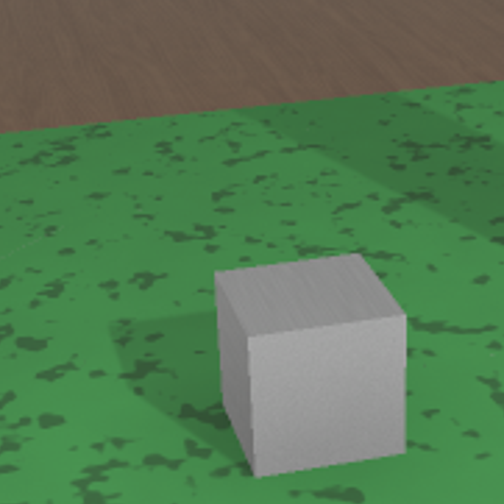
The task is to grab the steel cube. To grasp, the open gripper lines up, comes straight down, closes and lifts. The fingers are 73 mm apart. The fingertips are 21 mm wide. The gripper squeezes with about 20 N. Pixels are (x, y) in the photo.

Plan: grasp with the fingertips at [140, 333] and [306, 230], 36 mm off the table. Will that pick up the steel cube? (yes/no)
no
